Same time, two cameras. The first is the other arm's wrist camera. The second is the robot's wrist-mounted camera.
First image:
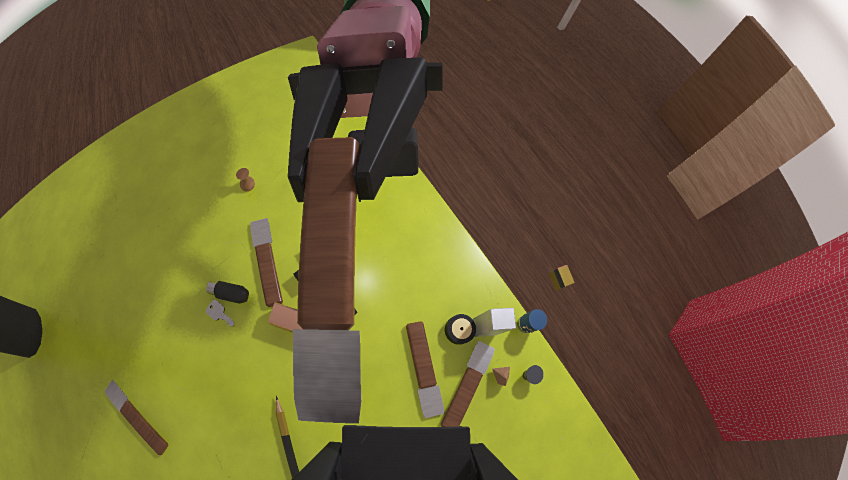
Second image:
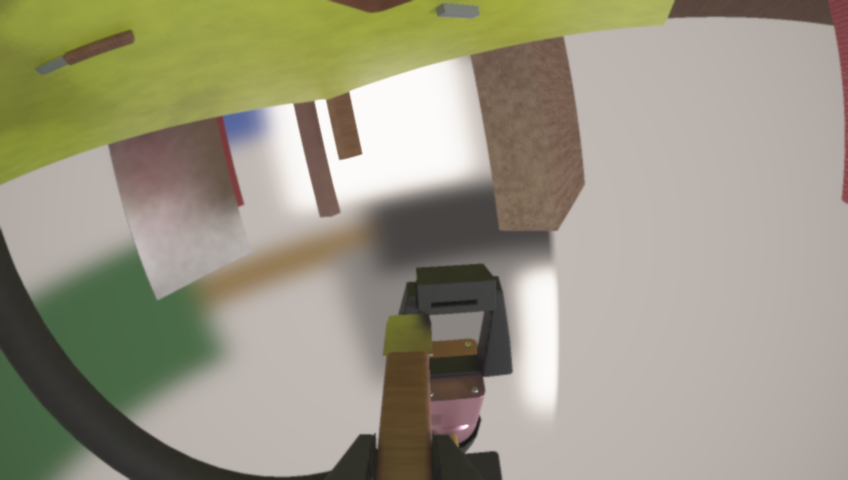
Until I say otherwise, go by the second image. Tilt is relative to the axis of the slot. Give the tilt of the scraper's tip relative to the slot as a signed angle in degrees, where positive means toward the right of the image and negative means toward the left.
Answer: +3.2°
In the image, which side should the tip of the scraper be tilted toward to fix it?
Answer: Left
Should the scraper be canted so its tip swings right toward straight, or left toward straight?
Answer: Left
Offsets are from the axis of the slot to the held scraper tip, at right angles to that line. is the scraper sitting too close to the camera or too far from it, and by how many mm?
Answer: too far from the camera, 2 mm
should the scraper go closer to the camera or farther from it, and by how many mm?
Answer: closer to the camera, 2 mm
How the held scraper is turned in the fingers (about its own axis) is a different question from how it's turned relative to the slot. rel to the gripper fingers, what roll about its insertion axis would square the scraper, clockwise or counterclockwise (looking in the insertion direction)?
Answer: clockwise
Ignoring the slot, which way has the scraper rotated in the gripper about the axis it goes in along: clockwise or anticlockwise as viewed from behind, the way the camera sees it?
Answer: anticlockwise
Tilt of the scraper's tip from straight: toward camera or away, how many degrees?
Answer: Toward, 13.7°
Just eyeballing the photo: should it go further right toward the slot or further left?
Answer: It should go further right.
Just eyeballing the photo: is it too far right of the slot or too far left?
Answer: It's too far left.
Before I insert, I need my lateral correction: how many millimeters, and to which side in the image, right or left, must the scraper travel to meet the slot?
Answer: 25 mm, right
